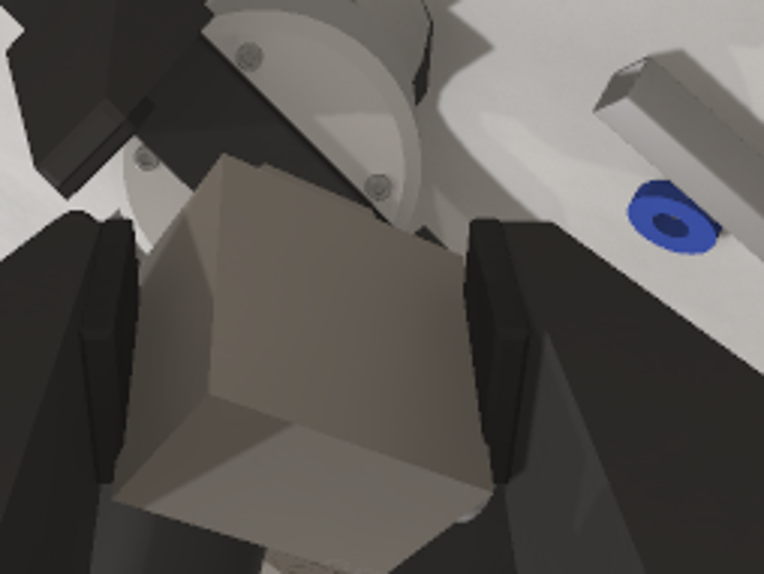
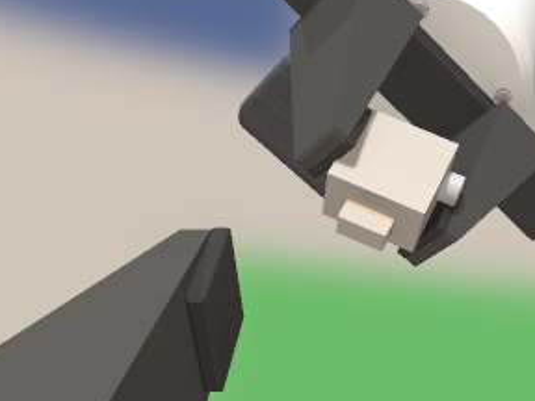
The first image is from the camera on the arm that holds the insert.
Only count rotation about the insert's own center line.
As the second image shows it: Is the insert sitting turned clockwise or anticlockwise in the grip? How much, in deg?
30° anticlockwise
